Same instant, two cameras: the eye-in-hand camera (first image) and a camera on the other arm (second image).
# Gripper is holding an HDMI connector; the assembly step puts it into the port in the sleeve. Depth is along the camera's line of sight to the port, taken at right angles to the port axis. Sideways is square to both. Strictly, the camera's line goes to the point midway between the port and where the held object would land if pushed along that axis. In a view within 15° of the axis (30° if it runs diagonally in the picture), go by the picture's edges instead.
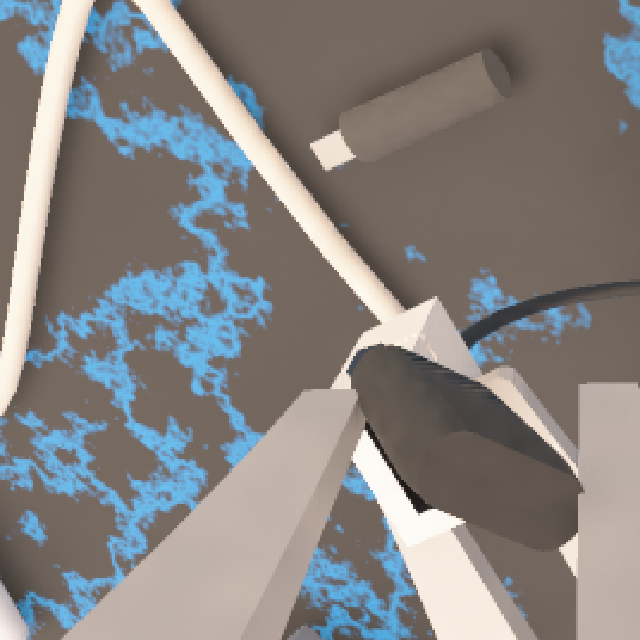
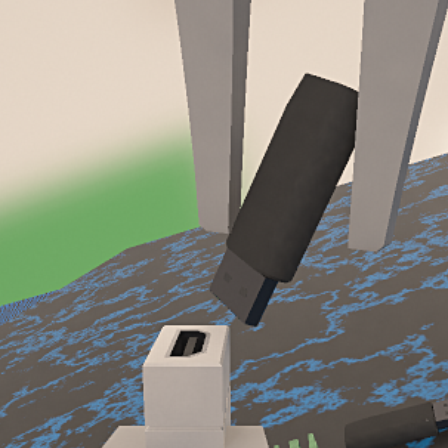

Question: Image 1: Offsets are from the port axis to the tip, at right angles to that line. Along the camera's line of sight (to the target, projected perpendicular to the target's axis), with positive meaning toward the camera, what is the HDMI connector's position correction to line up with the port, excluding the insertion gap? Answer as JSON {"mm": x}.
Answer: {"mm": -12.0}

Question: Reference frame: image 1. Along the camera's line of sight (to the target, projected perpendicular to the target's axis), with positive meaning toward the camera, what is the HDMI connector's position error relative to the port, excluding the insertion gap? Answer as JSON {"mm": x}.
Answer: {"mm": 12.0}

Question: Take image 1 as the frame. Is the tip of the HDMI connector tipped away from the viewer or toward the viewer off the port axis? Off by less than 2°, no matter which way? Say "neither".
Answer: Away

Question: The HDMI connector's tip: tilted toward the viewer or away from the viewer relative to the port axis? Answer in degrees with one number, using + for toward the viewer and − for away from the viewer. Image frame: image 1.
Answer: -19

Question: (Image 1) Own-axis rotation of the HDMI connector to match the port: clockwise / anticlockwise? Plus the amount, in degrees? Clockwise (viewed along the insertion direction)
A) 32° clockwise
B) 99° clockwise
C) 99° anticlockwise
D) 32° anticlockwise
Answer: A

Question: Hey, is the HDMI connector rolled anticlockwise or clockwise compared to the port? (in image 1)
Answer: Anticlockwise
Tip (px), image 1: [409, 377]
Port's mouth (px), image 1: [406, 460]
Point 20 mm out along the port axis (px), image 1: [368, 557]
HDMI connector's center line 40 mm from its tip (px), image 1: [500, 486]
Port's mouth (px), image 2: [189, 342]
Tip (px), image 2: [235, 309]
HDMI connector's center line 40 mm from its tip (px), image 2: [333, 94]
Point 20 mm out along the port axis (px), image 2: [186, 220]
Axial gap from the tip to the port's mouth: 3.0 mm
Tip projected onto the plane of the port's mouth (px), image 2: [235, 325]
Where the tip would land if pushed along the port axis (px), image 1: [414, 366]

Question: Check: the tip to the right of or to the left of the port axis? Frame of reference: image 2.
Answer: Right

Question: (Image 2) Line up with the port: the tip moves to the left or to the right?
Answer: Left

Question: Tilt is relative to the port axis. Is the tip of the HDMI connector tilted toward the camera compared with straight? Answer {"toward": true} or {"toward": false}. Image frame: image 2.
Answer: {"toward": false}

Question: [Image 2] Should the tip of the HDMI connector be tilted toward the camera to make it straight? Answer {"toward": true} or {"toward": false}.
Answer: {"toward": true}
